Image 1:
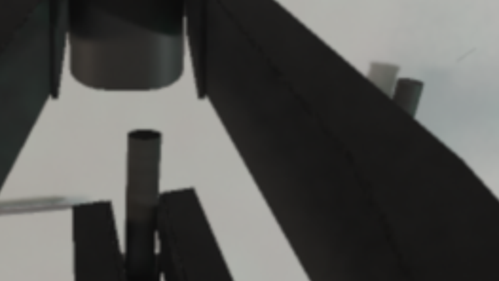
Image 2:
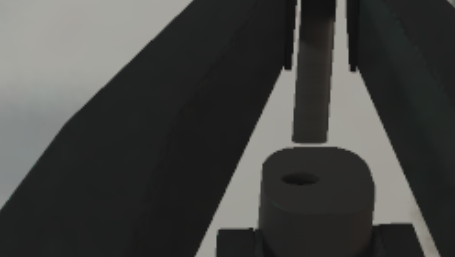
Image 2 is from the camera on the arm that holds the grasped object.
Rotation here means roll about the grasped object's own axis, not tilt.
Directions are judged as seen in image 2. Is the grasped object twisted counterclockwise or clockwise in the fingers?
Counterclockwise
